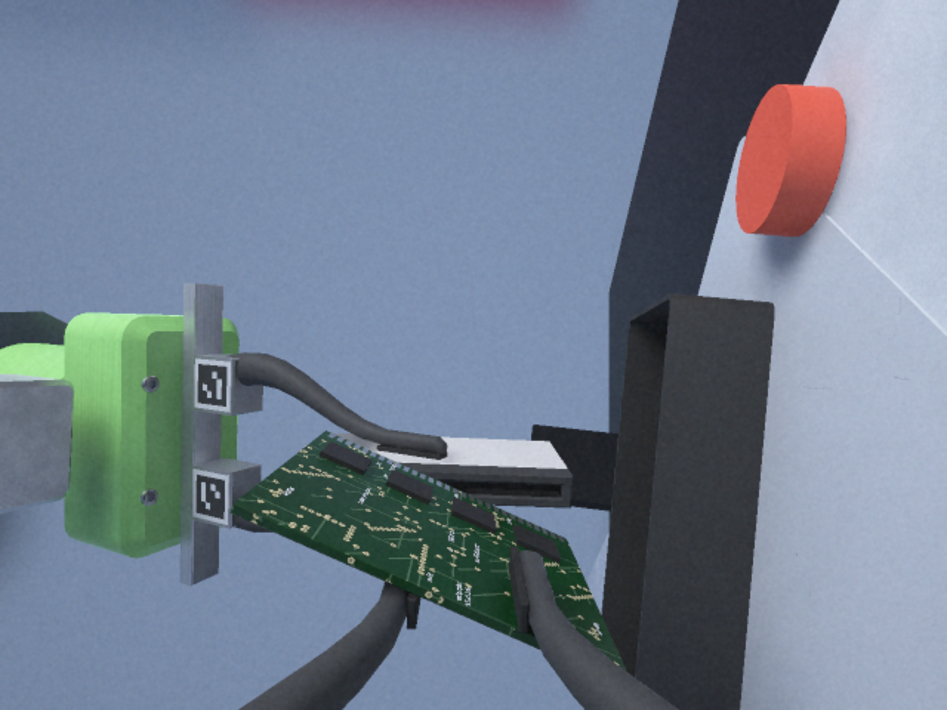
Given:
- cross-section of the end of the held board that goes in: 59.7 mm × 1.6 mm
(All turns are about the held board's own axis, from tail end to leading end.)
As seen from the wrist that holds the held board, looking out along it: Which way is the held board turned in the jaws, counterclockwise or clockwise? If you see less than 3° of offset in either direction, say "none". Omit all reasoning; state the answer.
clockwise
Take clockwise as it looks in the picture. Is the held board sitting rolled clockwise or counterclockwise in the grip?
clockwise
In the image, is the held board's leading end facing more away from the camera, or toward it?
away
